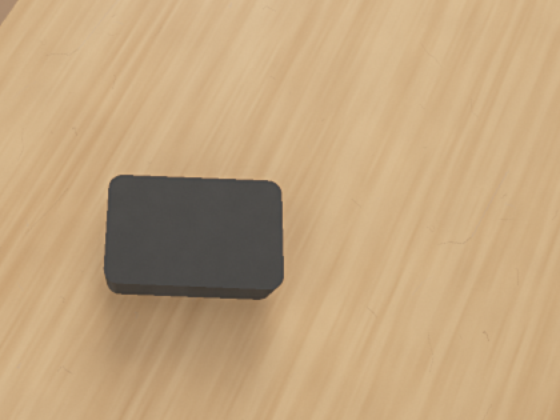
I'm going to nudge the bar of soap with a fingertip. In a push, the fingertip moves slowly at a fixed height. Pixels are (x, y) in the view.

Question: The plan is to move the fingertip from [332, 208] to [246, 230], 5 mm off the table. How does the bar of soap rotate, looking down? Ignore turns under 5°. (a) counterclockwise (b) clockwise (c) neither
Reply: c
